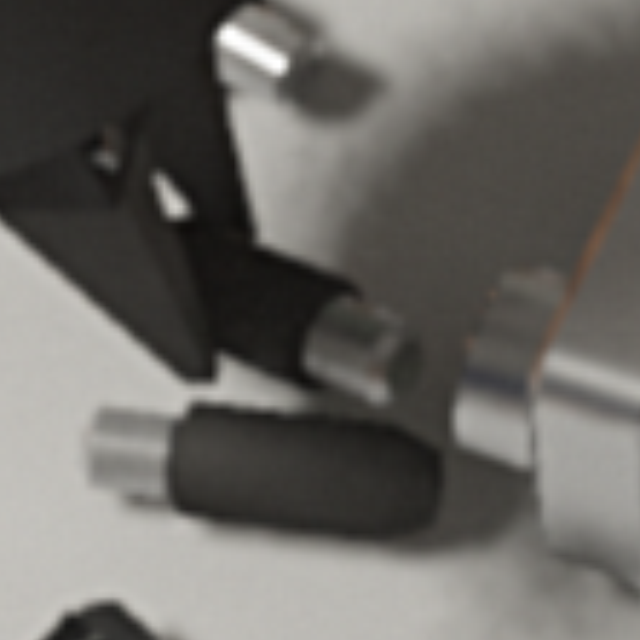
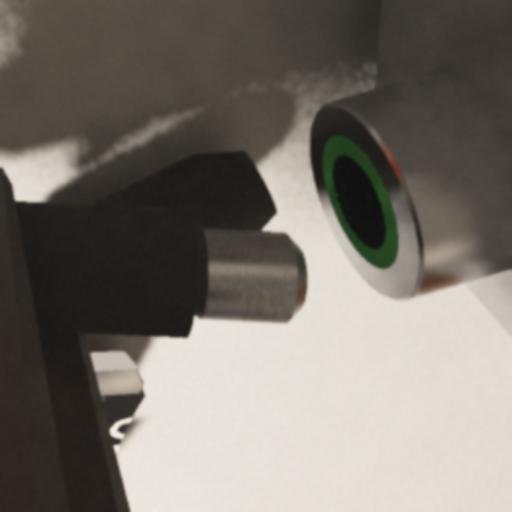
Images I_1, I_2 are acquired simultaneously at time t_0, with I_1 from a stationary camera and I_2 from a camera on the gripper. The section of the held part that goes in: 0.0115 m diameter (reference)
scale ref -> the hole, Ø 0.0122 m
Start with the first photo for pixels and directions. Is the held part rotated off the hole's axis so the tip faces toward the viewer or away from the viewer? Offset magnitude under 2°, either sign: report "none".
toward

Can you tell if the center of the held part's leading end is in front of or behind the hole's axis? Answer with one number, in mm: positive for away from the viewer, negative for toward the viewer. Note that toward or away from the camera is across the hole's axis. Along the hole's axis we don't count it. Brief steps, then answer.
The first photo: tip at (404, 368), hole at (491, 354)
The second photo: tip at (297, 278), hole at (358, 201)
Let g be the gap along the axis, d the offset away from the first photo's camera, and s the offset downward in the first photo
s ≈ 5.2 mm
In the first photo it looks 10.4 mm out along the axis: 0.97 g - 0.25 d = 10.4
In the second photo it looks 6.8 mm across the axis (down is positive): -0.98 d + 0.19 s = 6.8
Solving: g = 9.2 mm, d = -5.9 mm
So: -5.9

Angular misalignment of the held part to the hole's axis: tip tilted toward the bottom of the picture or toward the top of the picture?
down
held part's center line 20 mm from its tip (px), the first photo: (291, 320)
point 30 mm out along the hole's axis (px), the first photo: (285, 287)
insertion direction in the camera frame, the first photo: [0.92, 0.30, -0.26]
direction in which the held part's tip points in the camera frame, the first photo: [0.76, 0.32, -0.56]
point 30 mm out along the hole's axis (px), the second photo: (126, 272)
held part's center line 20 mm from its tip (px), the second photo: (138, 270)
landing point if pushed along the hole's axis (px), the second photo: (366, 257)
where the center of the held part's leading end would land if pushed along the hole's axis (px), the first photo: (468, 389)

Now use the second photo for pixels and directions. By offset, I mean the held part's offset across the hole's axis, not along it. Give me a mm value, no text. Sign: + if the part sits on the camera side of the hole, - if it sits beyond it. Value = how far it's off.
-4.3

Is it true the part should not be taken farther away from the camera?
Yes
